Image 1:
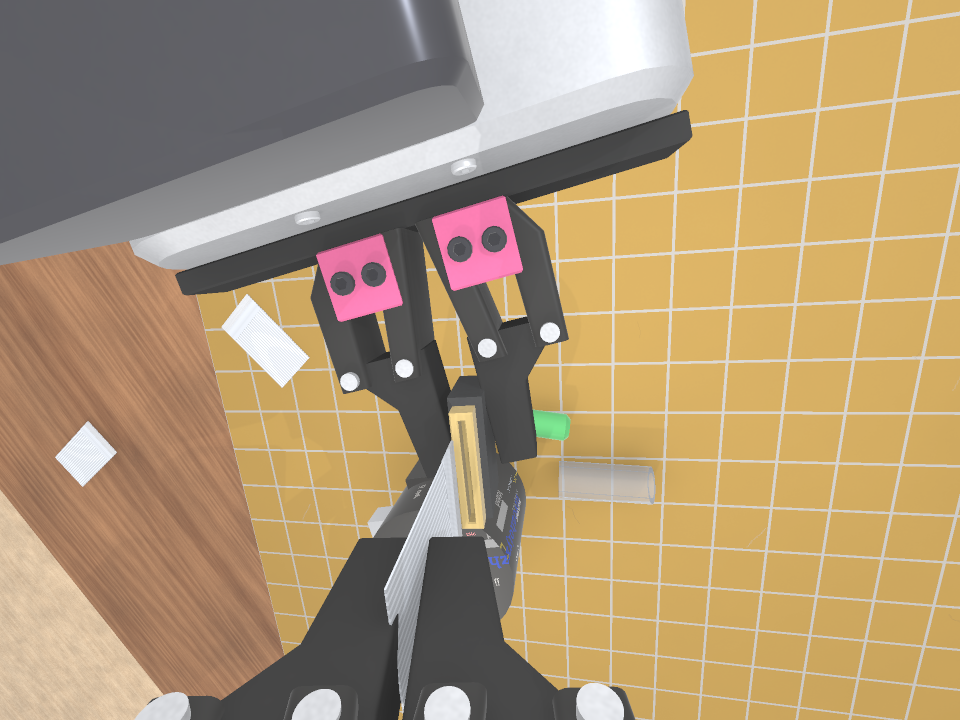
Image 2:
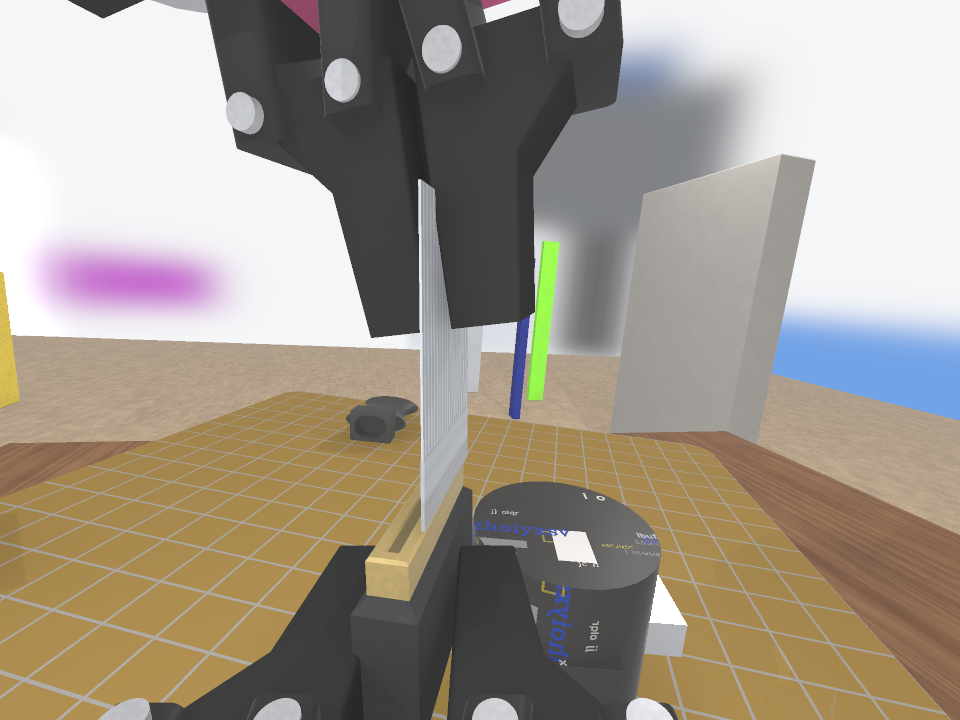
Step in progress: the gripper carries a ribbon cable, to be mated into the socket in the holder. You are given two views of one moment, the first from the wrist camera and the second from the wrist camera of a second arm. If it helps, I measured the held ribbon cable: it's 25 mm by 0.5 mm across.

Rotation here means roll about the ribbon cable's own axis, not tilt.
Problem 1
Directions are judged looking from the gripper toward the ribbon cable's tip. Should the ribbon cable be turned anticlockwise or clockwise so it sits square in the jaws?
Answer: clockwise
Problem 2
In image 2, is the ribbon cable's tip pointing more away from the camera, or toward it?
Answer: away
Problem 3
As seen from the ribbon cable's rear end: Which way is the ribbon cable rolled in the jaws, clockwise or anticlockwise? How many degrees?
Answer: 4 deg anticlockwise
